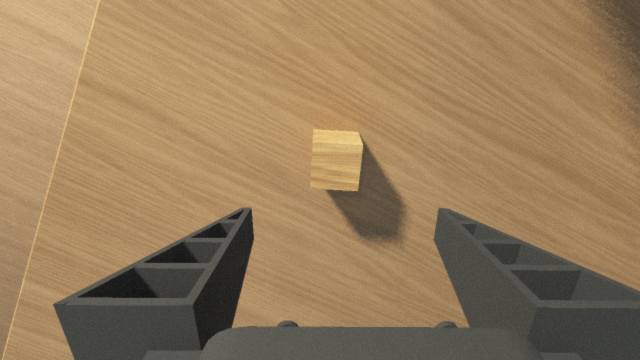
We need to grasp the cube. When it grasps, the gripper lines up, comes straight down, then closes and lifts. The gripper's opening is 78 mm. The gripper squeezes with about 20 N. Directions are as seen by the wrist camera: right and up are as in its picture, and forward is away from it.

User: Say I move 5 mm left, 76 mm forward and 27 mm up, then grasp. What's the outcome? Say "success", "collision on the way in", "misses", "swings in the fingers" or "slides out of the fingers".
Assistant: success

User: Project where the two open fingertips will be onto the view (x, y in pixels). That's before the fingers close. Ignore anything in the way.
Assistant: [267, 166] and [387, 167]

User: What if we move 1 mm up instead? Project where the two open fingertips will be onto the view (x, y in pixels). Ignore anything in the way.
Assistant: [252, 220] and [435, 221]

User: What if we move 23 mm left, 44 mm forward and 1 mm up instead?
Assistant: [227, 211] and [367, 212]

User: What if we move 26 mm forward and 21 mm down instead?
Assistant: [262, 257] and [418, 258]

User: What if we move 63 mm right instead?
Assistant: [400, 223] and [583, 224]
